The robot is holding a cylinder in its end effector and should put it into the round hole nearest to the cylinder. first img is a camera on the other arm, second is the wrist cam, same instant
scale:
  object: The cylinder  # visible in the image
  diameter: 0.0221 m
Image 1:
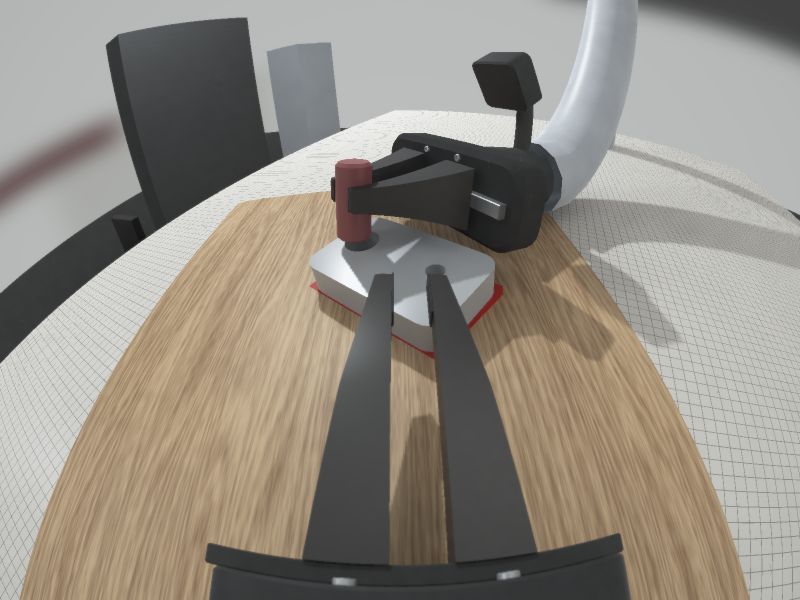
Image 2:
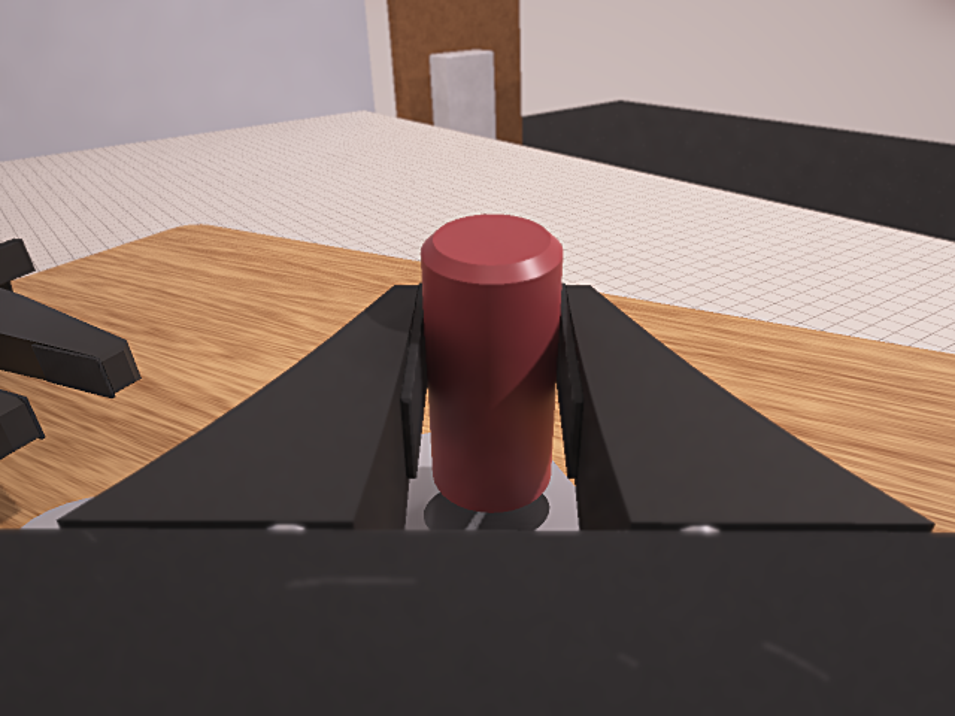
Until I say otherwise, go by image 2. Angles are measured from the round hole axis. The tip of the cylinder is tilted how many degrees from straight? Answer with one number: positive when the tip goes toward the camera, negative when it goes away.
-14.1°
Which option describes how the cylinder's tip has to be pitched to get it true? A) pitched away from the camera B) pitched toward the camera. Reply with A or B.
B
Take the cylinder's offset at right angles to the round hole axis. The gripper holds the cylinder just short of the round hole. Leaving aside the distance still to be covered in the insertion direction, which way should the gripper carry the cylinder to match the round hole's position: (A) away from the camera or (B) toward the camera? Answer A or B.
B
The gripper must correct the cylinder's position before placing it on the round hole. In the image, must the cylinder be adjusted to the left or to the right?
To the left
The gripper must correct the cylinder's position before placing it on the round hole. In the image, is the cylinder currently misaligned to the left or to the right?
To the right
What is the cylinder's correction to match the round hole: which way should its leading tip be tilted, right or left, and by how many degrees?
Right, 3.2 degrees
